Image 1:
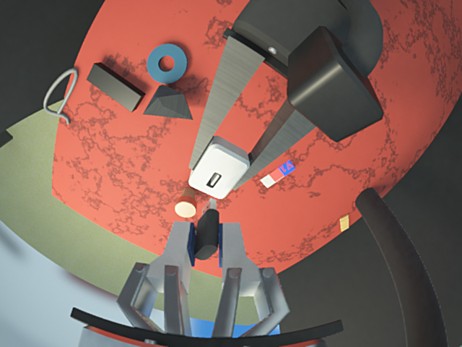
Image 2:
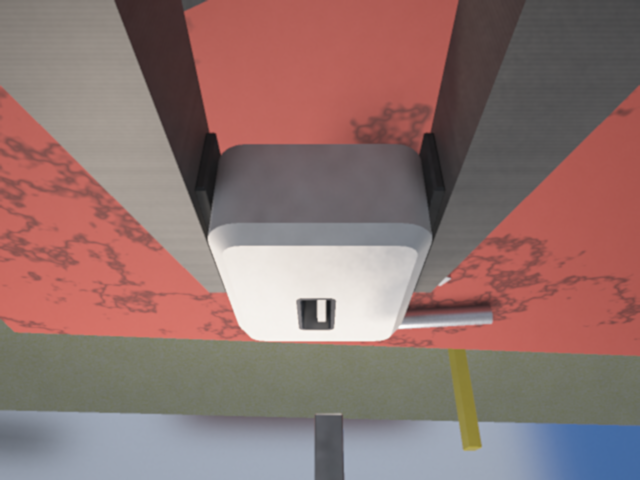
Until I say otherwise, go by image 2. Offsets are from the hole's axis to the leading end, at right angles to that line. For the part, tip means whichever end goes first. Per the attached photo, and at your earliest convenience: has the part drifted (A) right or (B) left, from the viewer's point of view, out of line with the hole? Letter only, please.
A
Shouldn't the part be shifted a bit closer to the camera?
Yes
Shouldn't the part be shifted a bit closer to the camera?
Yes
